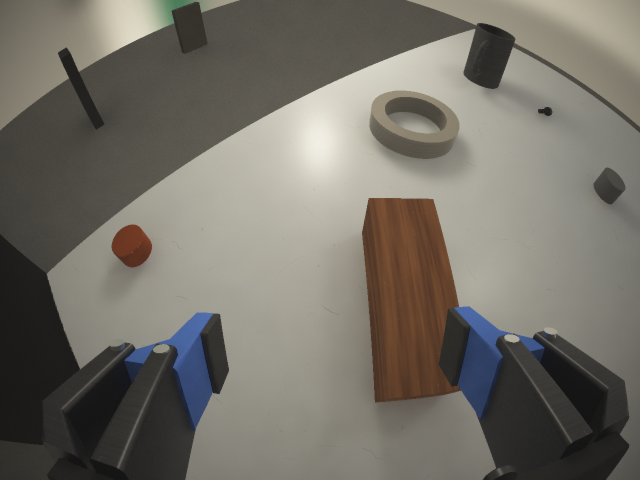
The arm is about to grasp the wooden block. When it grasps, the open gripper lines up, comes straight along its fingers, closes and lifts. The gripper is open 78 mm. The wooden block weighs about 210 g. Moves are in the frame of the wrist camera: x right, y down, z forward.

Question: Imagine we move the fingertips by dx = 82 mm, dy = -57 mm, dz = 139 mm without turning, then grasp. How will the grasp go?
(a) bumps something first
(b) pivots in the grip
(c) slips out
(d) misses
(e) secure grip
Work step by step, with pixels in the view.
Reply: Open fingertips: (381, 214) and (470, 214)
Their height above the table: 34 mm
Way in: a finger hits the wooden block at (378, 236).
Answer: a

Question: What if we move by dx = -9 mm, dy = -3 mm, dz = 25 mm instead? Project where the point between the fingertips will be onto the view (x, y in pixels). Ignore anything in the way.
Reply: (311, 317)

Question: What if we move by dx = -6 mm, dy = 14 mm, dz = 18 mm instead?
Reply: (317, 361)
